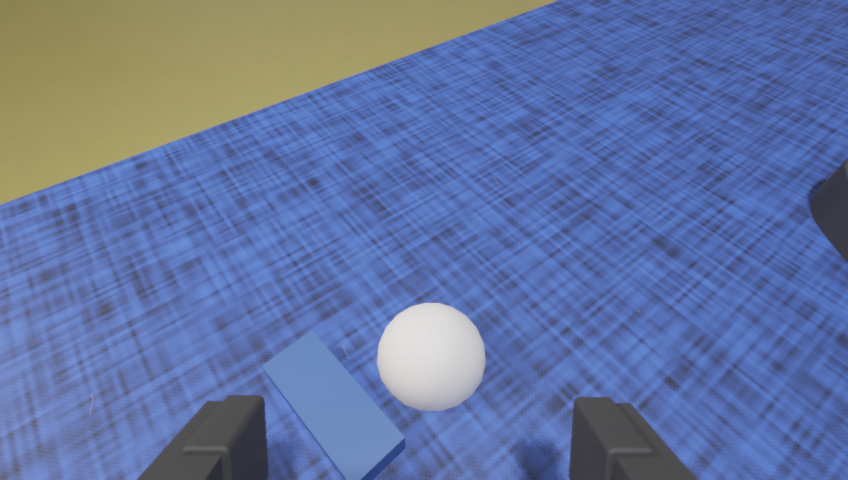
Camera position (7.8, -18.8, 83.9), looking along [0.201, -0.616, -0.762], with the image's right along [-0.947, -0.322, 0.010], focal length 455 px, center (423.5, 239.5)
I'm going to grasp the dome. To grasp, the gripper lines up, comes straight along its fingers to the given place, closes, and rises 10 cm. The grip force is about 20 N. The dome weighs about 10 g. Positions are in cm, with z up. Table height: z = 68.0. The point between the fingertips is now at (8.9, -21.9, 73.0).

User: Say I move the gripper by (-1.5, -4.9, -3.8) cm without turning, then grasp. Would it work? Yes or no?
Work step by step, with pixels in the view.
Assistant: Open fingertips: (406, 347) and (603, 348)
Their height above the table: 1.3 cm
Way in: a finger hits the dome at (404, 379).
Answer: No

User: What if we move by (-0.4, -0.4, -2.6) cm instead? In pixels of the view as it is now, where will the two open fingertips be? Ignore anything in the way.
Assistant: (311, 456) and (563, 457)

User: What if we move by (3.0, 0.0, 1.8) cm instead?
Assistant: (118, 360) and (446, 362)

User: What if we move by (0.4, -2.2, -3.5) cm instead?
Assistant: (321, 399) and (538, 400)

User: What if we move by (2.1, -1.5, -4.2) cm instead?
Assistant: (269, 410) and (480, 411)

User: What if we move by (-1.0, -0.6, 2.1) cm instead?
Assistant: (299, 387) and (651, 389)

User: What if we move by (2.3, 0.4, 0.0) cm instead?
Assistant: (169, 419) and (466, 420)
